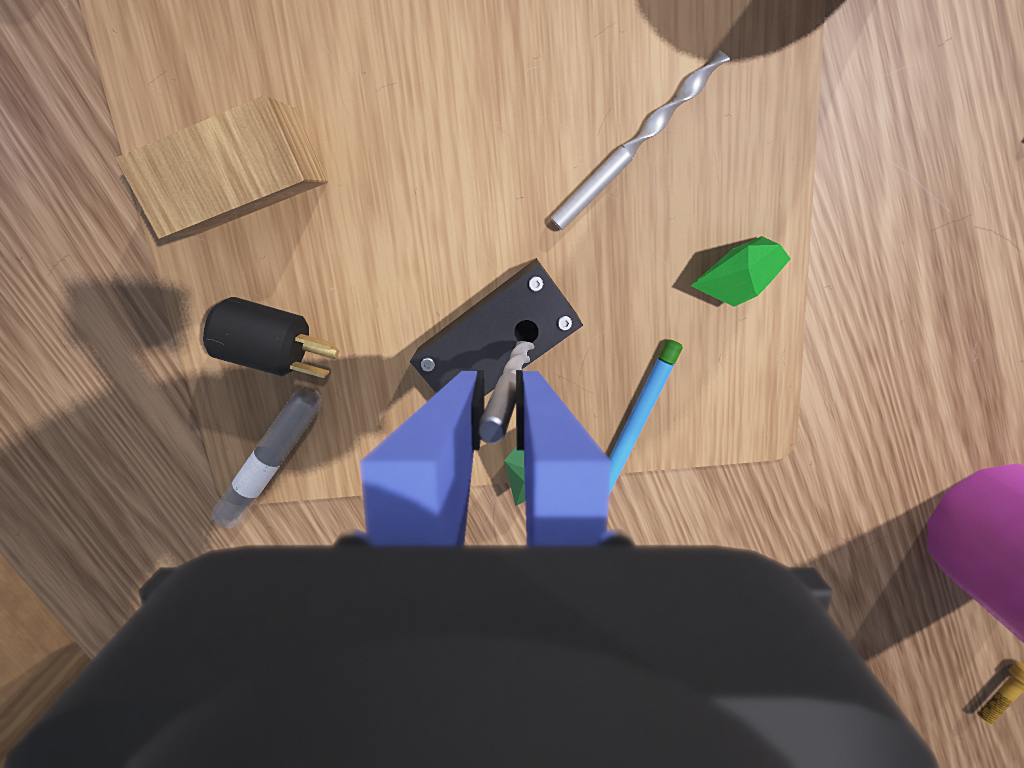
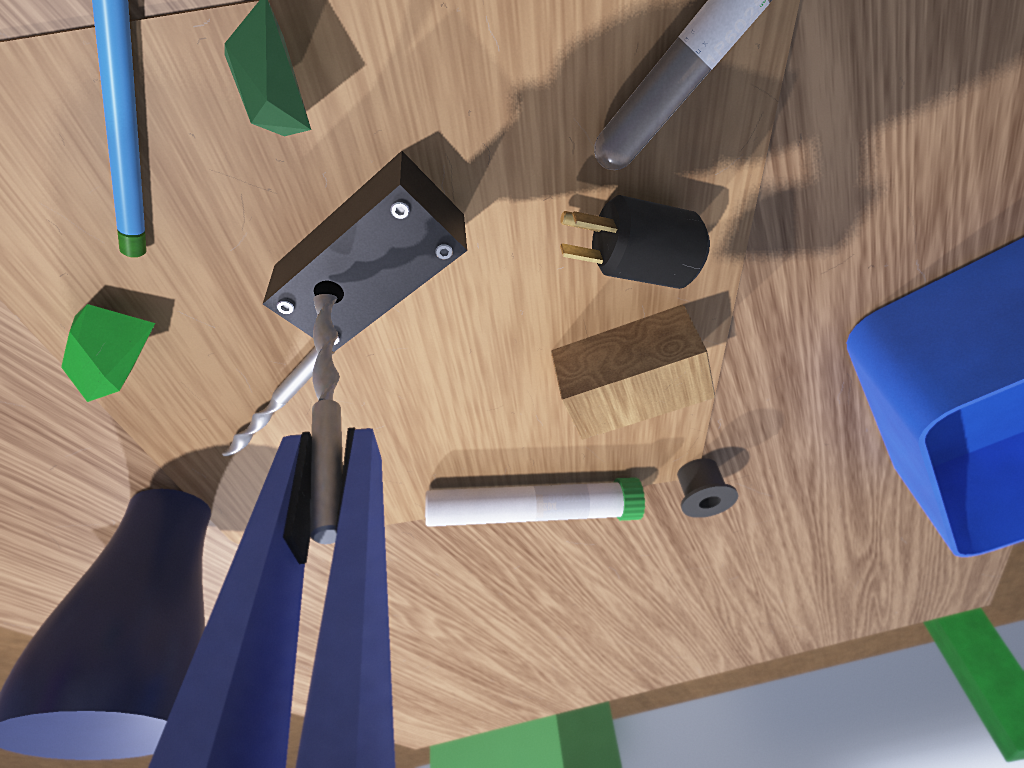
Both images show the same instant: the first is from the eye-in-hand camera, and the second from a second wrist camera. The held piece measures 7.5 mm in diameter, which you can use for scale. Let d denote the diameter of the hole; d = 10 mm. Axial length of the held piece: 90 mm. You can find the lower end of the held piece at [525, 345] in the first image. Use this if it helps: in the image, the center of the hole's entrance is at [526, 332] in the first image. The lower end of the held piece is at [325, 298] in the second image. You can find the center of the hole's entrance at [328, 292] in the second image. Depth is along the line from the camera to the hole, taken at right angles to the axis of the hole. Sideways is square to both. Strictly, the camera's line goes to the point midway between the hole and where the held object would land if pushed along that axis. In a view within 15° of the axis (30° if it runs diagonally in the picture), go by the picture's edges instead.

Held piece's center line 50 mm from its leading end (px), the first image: [509, 383]
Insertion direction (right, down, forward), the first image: [0.00, -0.31, 0.95]
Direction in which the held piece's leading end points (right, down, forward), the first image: [0.12, -0.31, 0.94]
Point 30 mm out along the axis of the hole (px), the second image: [318, 351]
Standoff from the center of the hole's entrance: 8.0 mm
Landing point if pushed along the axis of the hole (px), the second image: [328, 283]
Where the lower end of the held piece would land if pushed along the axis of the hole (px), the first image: [524, 340]

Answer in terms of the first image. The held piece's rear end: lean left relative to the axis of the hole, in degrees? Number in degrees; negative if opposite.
7

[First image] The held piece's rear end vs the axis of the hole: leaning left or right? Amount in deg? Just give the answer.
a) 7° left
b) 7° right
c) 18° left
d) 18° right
a

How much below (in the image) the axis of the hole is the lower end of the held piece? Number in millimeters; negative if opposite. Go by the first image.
3.7

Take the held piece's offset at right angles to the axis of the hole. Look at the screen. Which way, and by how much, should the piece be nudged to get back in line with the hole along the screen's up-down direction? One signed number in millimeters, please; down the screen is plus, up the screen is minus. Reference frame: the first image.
-3.7 mm

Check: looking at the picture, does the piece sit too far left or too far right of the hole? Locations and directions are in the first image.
Too far left

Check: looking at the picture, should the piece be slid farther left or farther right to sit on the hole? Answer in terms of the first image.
Farther right
